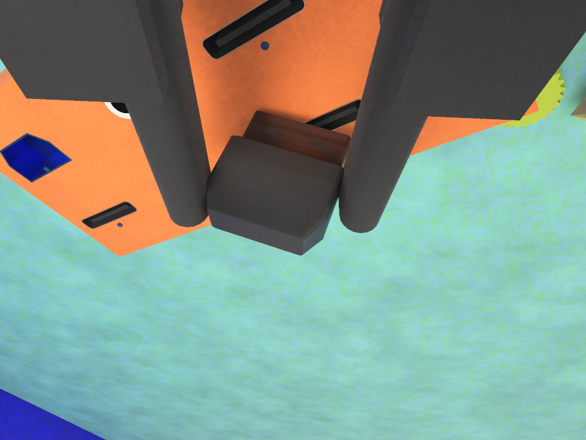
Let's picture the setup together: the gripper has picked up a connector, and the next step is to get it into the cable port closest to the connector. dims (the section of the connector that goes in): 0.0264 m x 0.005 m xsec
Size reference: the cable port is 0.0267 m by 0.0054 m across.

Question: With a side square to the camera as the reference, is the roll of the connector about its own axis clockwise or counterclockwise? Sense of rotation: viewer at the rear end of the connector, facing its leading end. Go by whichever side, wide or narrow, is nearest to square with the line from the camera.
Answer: Counterclockwise
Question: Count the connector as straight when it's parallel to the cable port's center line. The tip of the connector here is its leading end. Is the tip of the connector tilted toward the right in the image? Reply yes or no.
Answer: yes
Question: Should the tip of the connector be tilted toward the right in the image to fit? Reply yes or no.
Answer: no
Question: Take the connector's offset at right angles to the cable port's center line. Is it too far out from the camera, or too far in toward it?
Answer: Too far in toward the camera, 1.1 mm.
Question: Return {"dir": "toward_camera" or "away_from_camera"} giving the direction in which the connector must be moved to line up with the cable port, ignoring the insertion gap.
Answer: {"dir": "away_from_camera"}
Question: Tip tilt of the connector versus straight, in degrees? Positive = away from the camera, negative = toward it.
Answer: -11°
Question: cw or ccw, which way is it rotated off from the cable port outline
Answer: cw
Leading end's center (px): (302, 128)
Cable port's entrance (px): (321, 125)
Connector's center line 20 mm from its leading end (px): (275, 188)
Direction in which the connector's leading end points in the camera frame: [0.34, -0.82, 0.47]
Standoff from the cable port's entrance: 3.9 mm
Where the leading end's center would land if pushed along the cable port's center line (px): (304, 119)
